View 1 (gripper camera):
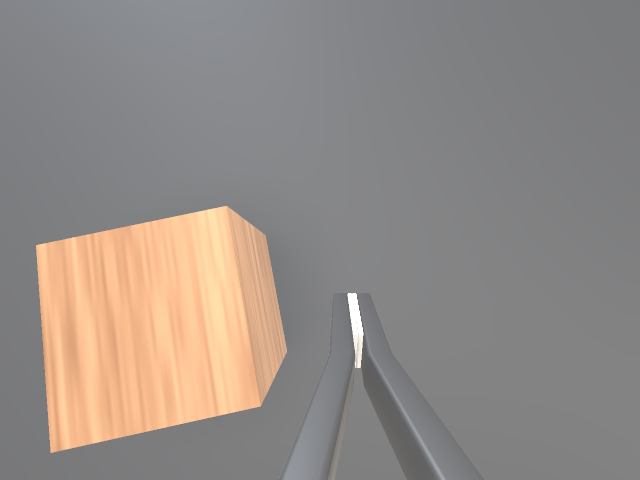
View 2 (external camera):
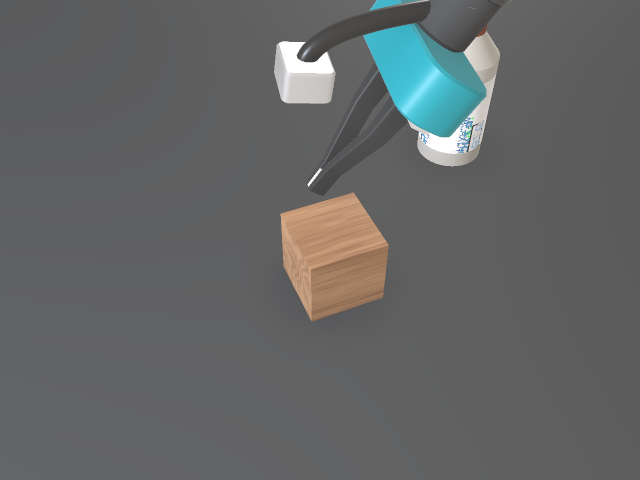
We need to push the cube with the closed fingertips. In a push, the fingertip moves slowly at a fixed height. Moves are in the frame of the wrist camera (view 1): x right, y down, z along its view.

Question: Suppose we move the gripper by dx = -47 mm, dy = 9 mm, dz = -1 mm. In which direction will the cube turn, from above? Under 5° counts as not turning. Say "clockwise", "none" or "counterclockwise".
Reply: clockwise

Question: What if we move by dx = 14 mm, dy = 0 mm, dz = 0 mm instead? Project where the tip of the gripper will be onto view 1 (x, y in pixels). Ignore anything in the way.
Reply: [392, 309]

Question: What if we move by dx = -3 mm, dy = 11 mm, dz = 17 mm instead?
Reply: [340, 325]
